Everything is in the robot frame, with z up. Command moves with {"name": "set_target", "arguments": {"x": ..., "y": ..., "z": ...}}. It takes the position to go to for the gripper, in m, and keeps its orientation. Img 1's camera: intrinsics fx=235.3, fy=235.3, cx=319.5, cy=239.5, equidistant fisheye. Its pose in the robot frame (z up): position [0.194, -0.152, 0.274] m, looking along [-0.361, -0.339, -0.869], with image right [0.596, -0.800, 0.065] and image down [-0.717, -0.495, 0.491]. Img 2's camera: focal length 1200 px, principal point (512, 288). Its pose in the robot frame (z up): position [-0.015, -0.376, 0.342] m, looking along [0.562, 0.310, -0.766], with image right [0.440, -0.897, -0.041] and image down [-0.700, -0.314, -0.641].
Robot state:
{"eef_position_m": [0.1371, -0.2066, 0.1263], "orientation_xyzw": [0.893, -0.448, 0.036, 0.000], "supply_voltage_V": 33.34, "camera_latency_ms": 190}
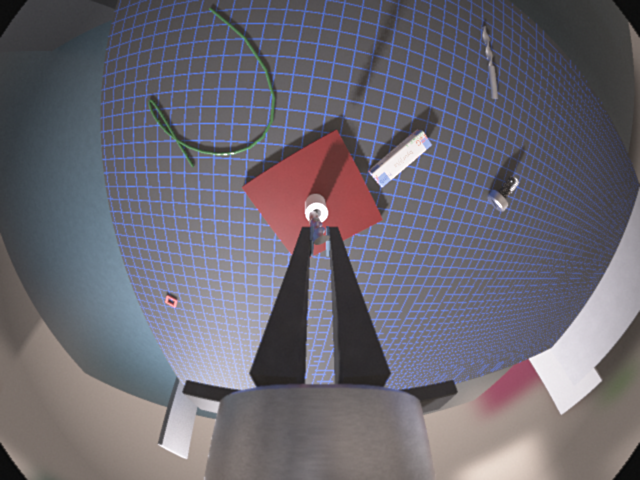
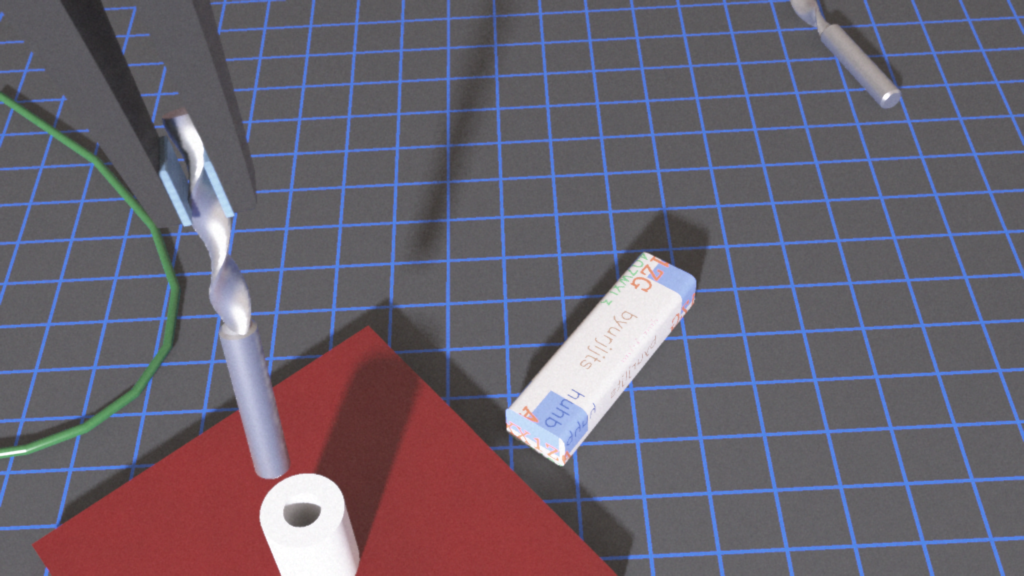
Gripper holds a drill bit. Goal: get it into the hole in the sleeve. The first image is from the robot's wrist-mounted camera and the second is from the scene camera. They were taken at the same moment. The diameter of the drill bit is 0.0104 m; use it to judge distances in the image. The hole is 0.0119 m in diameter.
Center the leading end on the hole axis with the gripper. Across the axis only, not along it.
{"name": "set_target", "arguments": {"x": 0.1362, "y": -0.2135, "z": 0.1263}}
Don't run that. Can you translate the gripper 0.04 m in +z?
{"name": "set_target", "arguments": {"x": 0.1371, "y": -0.2066, "z": 0.1663}}
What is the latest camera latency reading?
190 ms
